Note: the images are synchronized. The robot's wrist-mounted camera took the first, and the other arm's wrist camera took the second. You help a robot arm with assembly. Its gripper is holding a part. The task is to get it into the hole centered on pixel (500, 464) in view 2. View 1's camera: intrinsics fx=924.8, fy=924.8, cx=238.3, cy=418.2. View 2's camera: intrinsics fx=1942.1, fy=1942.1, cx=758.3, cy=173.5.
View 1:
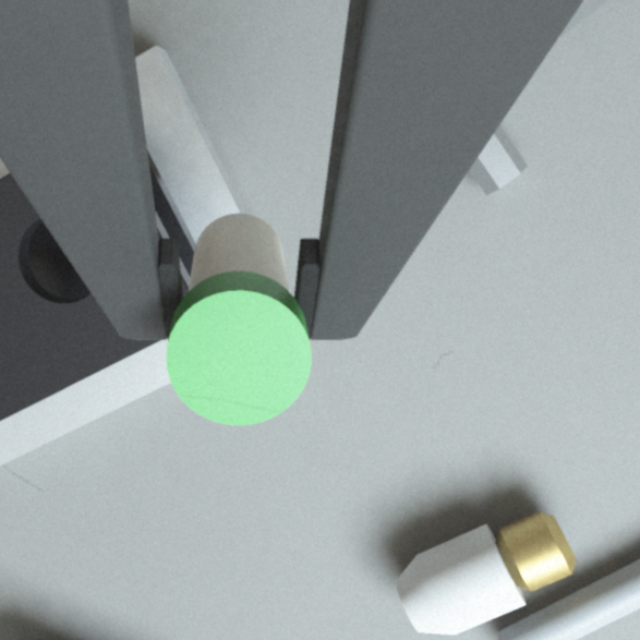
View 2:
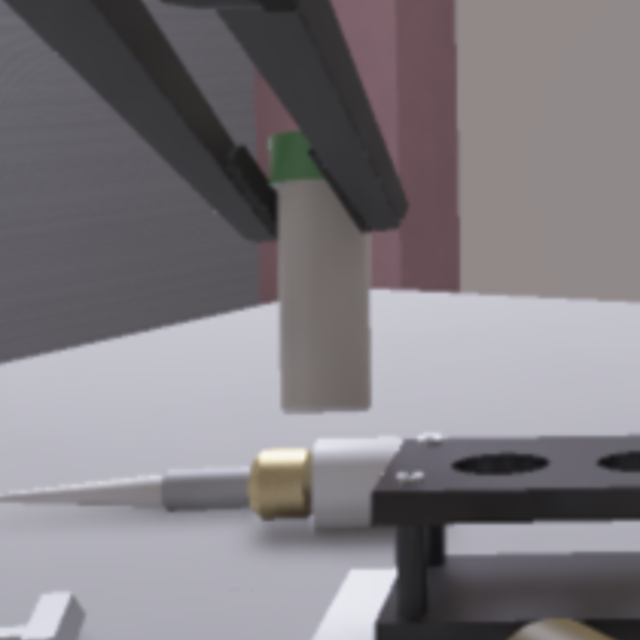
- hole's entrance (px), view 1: (61, 259)
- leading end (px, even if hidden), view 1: (238, 256)
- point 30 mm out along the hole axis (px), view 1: (2, 279)
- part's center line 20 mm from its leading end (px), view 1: (238, 291)
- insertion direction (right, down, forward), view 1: [0.12, -0.27, 0.96]
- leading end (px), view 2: (326, 412)
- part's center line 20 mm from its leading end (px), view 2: (325, 297)
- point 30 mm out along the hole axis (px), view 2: (498, 285)
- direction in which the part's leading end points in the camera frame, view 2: [0.04, 0.99, -0.13]
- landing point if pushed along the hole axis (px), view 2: (327, 448)
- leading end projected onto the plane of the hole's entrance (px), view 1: (242, 252)
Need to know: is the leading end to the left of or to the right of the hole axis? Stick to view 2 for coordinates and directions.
left
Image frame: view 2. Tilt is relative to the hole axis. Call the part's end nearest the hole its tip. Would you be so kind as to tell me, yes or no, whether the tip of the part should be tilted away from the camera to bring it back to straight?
Yes
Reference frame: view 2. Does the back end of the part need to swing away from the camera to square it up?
No
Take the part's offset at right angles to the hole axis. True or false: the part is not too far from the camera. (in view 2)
False
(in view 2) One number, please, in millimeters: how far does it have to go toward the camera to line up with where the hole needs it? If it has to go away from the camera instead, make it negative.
+18.0 mm
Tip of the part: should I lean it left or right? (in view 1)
Right.
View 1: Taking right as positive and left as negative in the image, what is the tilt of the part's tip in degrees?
-7°
